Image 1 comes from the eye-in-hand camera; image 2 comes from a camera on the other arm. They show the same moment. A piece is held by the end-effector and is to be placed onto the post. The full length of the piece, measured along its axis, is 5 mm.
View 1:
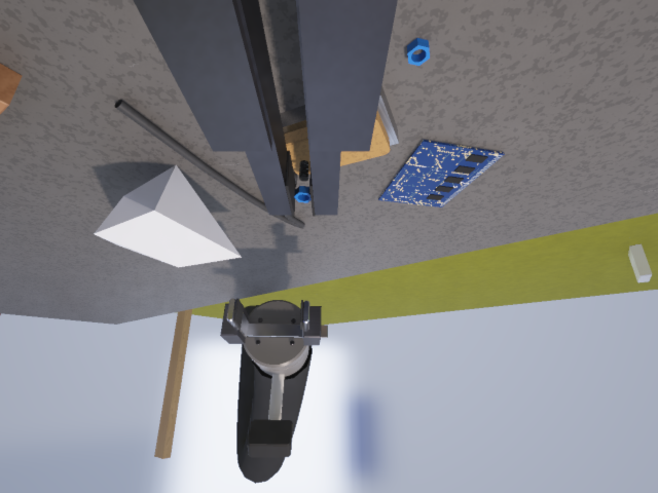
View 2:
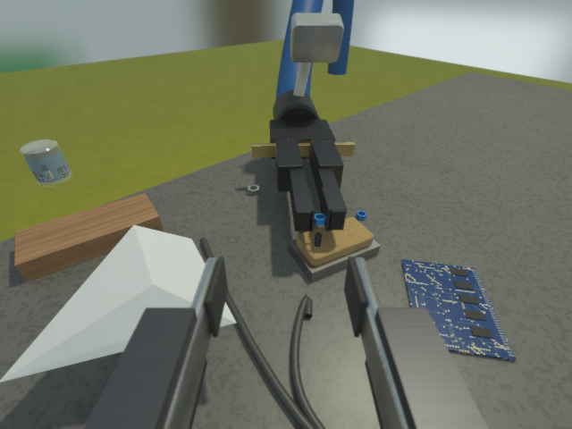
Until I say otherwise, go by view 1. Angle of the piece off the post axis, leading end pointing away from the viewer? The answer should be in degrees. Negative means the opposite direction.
6.1

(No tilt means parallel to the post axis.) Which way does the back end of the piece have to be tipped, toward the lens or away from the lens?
Away from the lens

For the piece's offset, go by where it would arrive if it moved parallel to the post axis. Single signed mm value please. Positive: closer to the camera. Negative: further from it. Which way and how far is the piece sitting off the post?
4

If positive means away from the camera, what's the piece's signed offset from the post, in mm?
-4 mm
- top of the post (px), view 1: (303, 179)
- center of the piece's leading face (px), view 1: (304, 190)
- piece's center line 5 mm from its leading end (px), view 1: (303, 197)
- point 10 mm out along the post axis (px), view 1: (303, 193)
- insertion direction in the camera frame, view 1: [0.00, -0.93, 0.35]
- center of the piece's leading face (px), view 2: (319, 222)
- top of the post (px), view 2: (318, 234)
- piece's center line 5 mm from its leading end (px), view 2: (319, 216)
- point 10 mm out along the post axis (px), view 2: (319, 225)
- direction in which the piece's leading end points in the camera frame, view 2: [0.03, 0.85, 0.52]
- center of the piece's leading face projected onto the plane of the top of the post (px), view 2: (318, 231)
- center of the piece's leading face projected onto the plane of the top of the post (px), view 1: (304, 175)

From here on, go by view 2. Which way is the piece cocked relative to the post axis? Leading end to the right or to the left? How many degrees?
right, 3.5°
